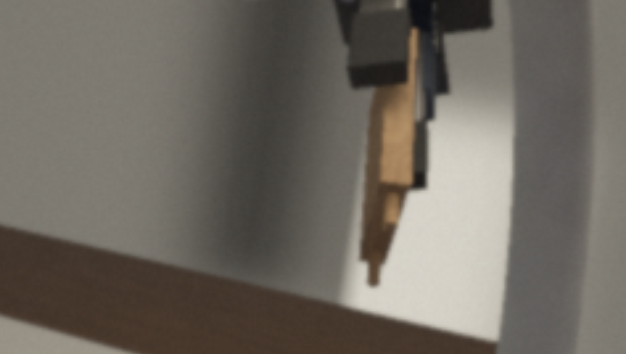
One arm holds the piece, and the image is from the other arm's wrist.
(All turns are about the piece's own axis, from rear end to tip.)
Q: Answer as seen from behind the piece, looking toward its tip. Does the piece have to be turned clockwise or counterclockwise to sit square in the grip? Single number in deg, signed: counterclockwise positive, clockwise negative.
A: -19.7
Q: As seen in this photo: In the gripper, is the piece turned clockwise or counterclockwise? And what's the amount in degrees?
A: 19.7° clockwise
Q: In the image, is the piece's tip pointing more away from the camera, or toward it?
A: toward
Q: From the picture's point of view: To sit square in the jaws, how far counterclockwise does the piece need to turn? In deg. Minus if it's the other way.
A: 19.7
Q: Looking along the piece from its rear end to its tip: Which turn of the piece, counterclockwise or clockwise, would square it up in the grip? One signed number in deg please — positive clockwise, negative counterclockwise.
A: 19.7
